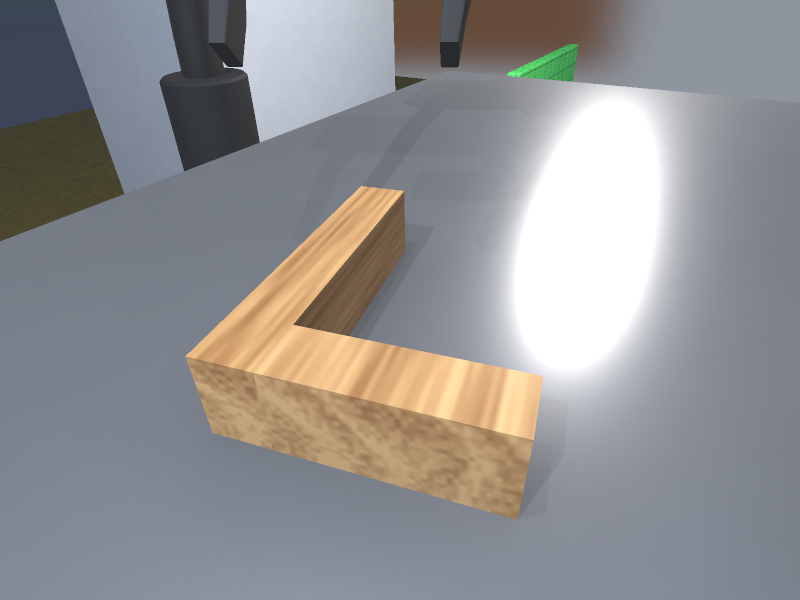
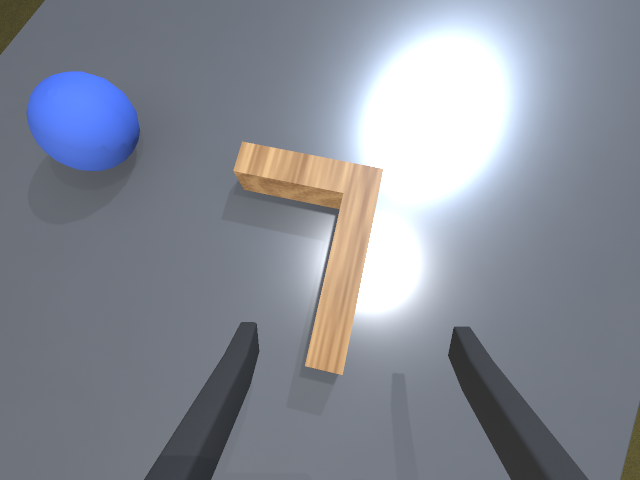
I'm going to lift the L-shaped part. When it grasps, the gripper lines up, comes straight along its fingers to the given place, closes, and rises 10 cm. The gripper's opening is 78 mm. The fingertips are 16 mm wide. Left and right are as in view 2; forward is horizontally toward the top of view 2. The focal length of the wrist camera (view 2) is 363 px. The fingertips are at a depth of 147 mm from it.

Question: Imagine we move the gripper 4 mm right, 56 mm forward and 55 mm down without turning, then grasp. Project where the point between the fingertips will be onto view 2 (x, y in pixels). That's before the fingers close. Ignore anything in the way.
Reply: (351, 240)

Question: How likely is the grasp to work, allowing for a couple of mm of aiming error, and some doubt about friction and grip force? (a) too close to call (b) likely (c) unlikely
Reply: a

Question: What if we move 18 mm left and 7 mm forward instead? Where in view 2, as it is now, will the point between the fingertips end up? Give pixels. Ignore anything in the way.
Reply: (309, 321)

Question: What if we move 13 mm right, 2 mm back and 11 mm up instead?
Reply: (390, 345)

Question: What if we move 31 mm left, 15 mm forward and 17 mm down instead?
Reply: (283, 305)

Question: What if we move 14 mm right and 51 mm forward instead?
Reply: (383, 220)
